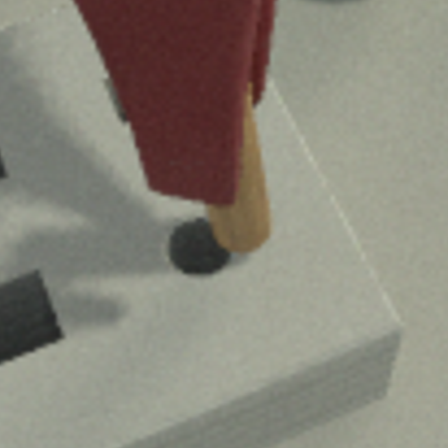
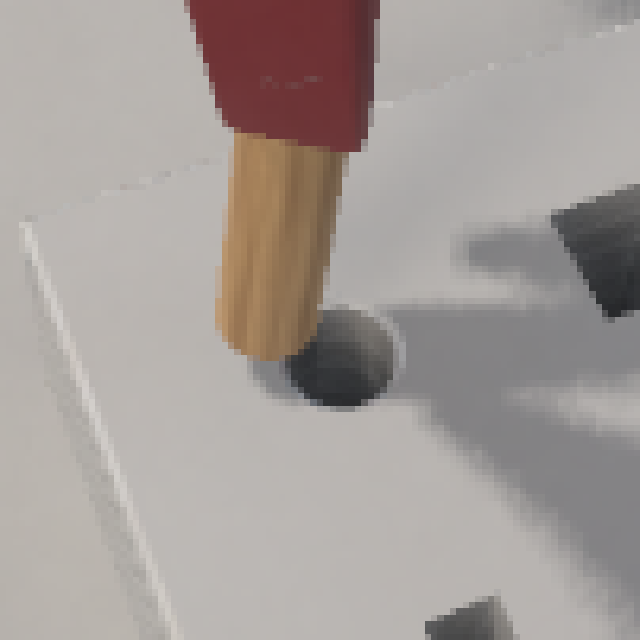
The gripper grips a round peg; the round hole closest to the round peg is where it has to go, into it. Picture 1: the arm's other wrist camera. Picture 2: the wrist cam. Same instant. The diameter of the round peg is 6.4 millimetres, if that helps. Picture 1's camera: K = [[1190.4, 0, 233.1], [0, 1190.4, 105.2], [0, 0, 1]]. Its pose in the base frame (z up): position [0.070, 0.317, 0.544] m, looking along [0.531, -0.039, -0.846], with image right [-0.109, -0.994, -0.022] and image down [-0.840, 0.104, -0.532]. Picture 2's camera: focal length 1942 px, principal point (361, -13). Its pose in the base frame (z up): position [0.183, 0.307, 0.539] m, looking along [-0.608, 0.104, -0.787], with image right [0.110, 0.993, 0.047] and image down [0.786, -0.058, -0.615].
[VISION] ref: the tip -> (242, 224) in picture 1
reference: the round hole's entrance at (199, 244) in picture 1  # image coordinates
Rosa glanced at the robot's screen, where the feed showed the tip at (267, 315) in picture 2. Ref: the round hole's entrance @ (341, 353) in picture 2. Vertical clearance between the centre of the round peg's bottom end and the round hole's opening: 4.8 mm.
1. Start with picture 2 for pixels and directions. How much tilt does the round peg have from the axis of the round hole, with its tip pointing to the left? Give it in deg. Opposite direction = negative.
4
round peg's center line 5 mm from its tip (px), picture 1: (238, 207)
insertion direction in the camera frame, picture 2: [-0.05, 0.62, 0.79]
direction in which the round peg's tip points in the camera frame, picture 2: [-0.11, 0.69, 0.72]
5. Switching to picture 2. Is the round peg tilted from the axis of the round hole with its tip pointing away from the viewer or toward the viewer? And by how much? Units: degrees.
6° toward
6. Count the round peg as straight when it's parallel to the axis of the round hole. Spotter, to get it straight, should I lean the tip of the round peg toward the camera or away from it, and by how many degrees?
Away from the camera, 6°
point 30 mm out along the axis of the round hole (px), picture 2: (364, 80)
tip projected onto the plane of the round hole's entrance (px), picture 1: (243, 244)
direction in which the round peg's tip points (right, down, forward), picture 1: [0.09, 0.44, 0.89]
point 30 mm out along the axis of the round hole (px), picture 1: (183, 96)
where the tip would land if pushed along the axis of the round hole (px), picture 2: (266, 352)
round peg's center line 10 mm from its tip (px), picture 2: (280, 217)
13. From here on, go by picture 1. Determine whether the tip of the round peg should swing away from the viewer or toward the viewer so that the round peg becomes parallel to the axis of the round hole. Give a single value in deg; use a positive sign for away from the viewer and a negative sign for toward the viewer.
-6
